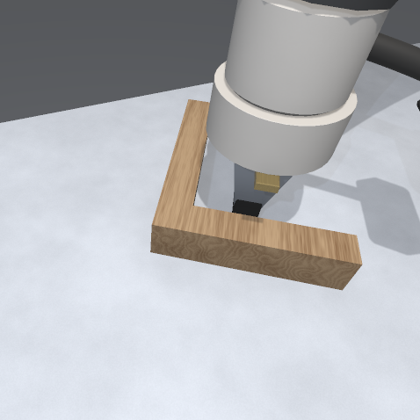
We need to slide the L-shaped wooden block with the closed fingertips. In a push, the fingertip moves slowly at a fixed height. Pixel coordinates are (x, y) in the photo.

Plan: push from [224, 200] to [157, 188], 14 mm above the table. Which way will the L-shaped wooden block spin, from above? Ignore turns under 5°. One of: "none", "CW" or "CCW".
none
